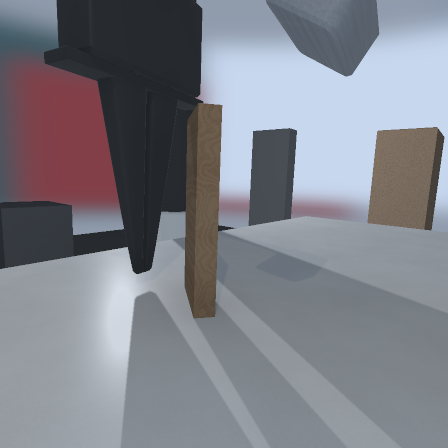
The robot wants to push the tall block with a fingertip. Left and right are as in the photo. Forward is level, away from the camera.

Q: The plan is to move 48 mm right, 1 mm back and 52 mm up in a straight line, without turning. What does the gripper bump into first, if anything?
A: The tall block
